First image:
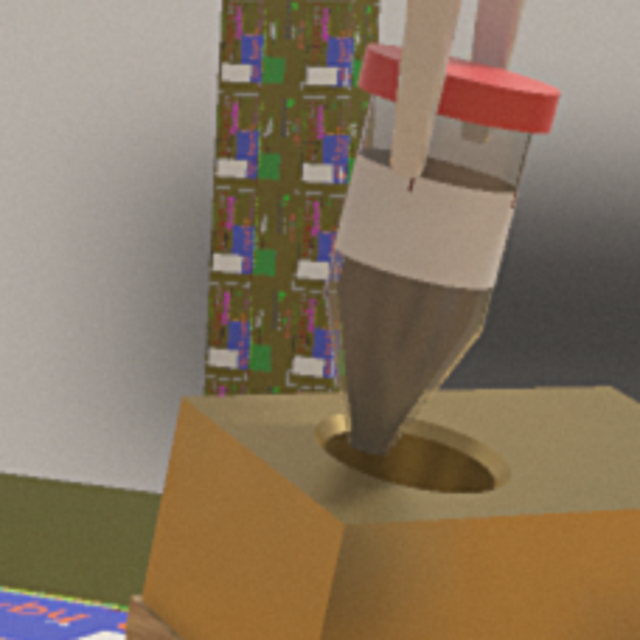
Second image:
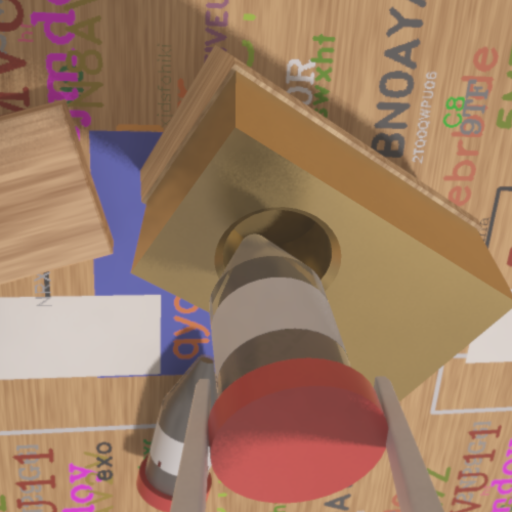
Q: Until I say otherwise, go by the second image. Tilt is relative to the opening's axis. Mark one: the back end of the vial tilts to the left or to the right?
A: right
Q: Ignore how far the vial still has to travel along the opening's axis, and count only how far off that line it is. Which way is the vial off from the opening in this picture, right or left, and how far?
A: Left, 5.5 mm
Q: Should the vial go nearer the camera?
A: No
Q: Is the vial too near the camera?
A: Yes
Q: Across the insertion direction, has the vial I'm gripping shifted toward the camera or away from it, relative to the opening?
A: It has shifted toward the camera.
